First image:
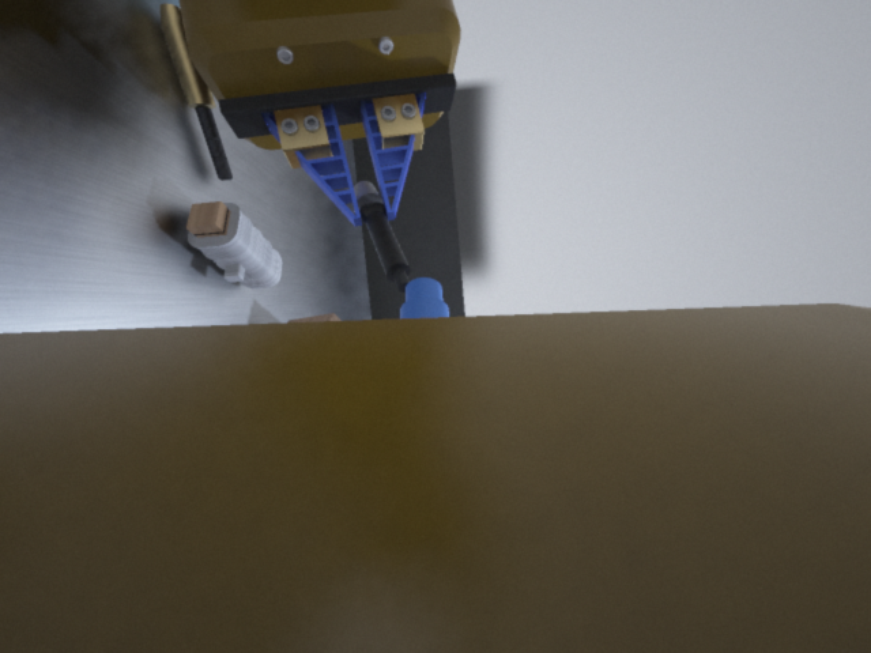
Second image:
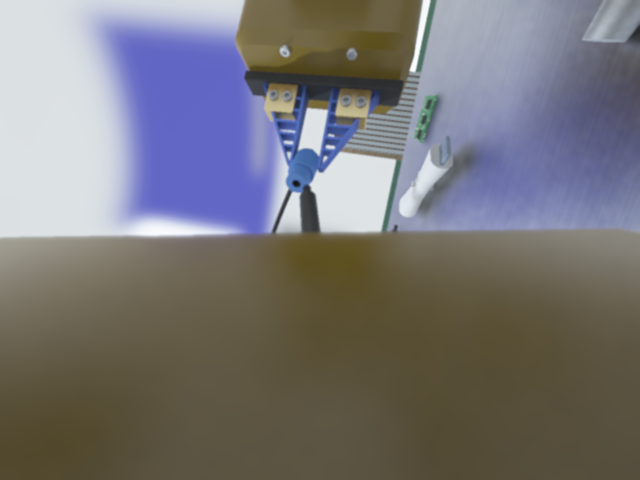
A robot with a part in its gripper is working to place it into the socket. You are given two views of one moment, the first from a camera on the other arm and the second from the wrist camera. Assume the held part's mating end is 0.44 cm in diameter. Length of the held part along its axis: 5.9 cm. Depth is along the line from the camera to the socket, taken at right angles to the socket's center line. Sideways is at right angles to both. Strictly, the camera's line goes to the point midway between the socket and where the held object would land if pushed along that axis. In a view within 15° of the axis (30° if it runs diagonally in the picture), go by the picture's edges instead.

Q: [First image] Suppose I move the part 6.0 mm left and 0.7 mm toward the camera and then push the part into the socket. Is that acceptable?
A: Not yet. That move goes the wrong way. Swing the part's back end 18° right and 2° toward the camera, pivoting on its tip. Shift the part 6.0 mm right and 0.7 mm toward the camera. Then slide it straight in.
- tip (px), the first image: [404, 287]
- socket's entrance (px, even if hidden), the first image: [423, 290]
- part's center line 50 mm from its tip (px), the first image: [368, 202]
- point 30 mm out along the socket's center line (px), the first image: [421, 228]
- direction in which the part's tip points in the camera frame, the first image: [0.34, 0.76, -0.55]
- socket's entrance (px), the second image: [296, 183]
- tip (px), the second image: [306, 188]
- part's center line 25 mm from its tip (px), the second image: [310, 224]
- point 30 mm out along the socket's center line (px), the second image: [276, 224]
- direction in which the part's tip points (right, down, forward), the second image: [-0.08, -0.76, 0.64]
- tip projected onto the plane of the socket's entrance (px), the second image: [307, 186]
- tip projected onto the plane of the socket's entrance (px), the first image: [404, 291]
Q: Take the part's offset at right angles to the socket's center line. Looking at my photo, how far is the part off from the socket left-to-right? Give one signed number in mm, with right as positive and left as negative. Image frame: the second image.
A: +5.7 mm
